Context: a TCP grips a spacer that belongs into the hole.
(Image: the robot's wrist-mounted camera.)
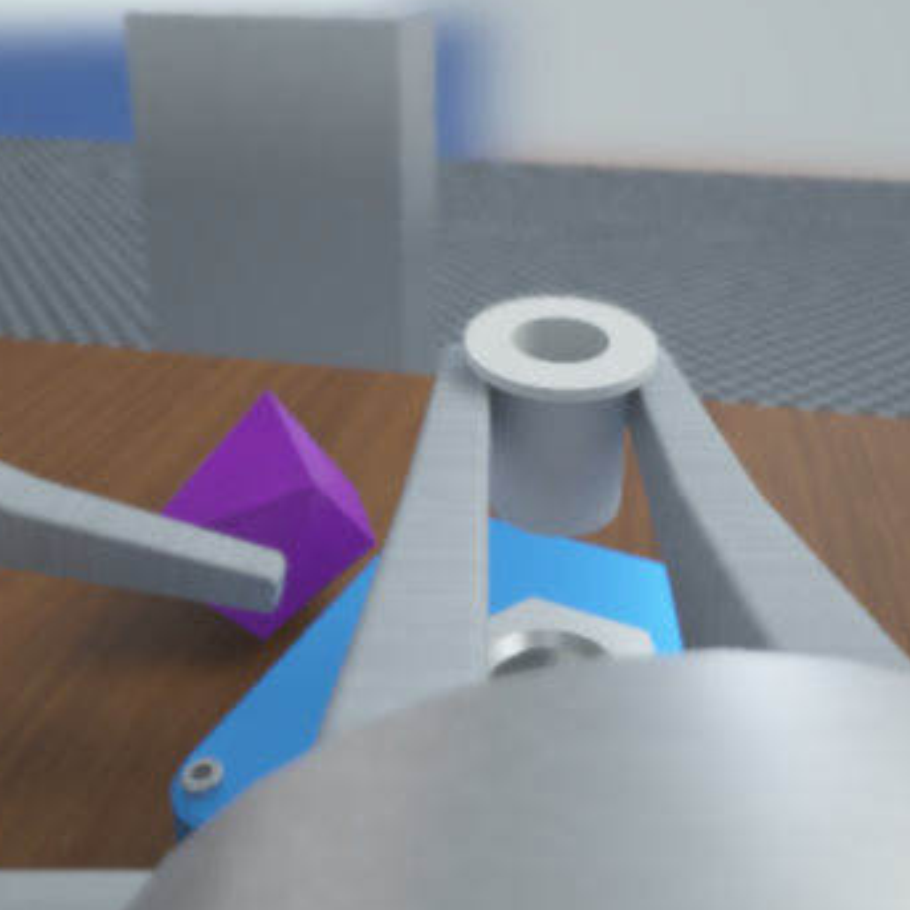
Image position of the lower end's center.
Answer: [553, 493]

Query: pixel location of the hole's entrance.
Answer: [550, 684]

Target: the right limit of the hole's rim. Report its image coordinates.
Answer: [618, 689]

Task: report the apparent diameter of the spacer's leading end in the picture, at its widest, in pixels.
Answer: 133 px

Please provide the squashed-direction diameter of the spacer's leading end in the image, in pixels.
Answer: 82 px

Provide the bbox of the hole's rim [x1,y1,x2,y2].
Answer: [483, 637, 618, 738]

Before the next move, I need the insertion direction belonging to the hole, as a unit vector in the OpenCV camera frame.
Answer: [-0.01, 0.96, 0.27]

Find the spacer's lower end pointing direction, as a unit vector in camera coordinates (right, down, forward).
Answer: [-0.01, 0.94, 0.35]

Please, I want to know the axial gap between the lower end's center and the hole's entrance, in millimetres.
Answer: 29.4 mm

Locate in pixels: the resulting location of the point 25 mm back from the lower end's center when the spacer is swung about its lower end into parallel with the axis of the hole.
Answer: [558, 344]

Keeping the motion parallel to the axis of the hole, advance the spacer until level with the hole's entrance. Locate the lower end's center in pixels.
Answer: [548, 651]

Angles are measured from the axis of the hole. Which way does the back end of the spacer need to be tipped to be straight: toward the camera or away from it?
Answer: The back end needs to be tipped away from the camera.

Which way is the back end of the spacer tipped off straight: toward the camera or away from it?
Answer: The back end is tipped toward the camera.

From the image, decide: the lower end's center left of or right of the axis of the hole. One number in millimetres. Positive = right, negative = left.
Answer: -0.6

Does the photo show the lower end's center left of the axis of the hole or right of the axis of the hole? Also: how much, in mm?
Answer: left, 0.6 mm

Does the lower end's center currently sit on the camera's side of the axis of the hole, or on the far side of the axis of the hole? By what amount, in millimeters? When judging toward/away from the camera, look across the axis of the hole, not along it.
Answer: far side, 7.2 mm

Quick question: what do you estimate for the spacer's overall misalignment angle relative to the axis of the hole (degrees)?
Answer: 5°

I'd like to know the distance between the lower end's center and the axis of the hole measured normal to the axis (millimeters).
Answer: 7.2 mm
